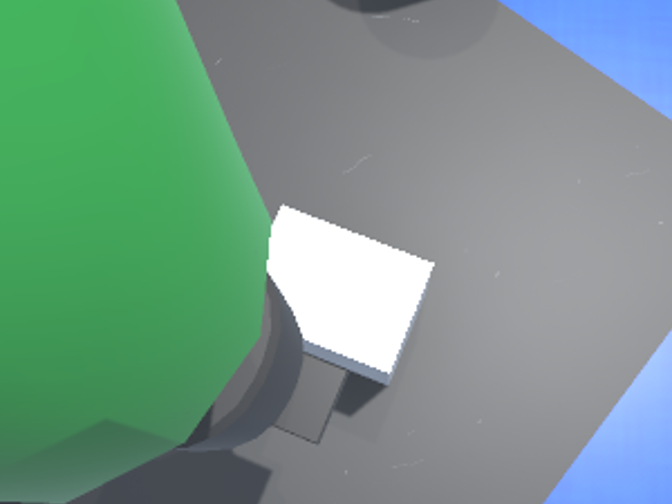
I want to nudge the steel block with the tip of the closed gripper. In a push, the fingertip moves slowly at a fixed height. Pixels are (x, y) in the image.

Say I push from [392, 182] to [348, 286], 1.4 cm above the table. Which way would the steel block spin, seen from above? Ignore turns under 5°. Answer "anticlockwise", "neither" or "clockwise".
neither

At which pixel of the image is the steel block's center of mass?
[338, 300]

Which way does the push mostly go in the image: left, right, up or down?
down
